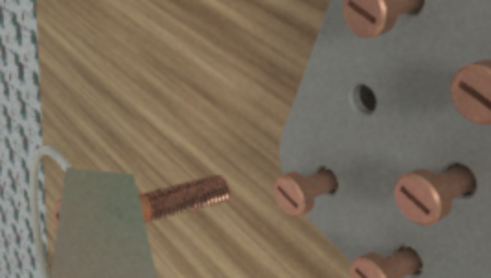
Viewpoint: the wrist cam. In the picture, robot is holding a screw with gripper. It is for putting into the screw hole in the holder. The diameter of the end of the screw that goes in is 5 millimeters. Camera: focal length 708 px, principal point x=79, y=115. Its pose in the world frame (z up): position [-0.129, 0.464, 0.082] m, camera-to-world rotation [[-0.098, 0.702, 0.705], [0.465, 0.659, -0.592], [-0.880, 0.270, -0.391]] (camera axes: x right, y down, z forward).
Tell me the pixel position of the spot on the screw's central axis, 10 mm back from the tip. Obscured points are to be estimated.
x=173, y=200
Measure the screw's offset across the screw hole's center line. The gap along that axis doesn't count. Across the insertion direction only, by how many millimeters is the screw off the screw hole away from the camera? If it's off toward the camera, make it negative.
-4.7 mm
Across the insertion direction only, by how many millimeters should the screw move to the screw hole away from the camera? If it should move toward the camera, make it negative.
+4.7 mm
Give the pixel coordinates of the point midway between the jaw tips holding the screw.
x=92, y=212
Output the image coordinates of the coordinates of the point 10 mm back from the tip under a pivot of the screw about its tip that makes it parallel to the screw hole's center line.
x=174, y=206
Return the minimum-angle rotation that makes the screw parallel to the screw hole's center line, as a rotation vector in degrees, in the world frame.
[-3, 6, 0]
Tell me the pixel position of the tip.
x=222, y=188
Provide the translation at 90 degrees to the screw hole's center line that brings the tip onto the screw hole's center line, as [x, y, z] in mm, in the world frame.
[0.8, -7.7, 0.0]
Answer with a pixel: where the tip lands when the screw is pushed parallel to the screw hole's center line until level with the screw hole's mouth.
x=391, y=122
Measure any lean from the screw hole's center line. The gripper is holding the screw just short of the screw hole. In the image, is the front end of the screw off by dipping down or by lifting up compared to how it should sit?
down
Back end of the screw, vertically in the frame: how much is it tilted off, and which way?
5°, up
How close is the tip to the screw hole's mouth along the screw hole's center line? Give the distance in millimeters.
41.4 mm
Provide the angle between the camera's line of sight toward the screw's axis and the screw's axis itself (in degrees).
55
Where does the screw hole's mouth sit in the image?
x=362, y=100
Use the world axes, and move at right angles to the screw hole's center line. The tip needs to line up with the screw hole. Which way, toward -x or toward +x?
+x
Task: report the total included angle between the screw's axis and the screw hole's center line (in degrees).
6
